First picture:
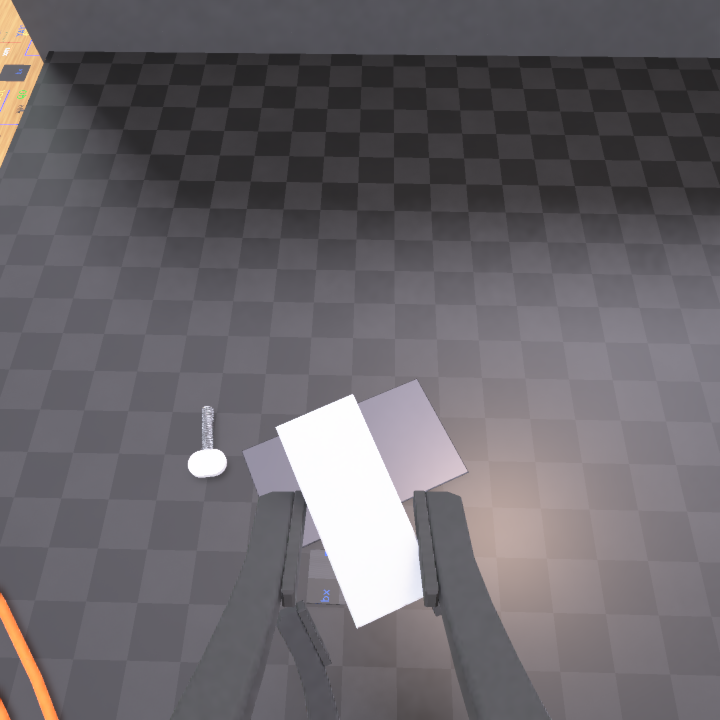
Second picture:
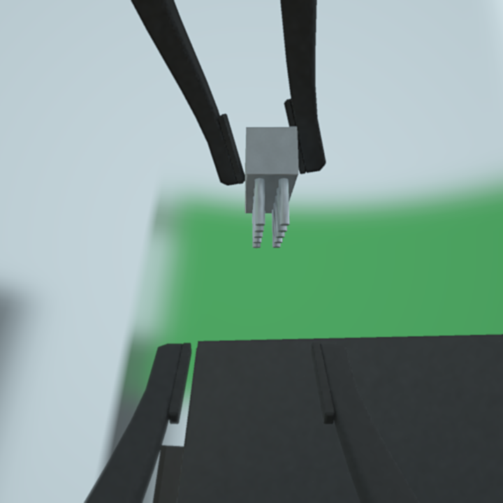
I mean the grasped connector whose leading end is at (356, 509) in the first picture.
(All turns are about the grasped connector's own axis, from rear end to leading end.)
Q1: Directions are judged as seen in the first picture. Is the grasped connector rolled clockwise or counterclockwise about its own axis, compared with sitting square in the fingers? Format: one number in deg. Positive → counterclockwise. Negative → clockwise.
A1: 23.7

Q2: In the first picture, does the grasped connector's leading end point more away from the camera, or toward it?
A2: away

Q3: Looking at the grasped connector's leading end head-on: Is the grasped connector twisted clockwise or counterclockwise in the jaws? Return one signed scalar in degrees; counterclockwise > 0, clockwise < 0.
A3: -23.7
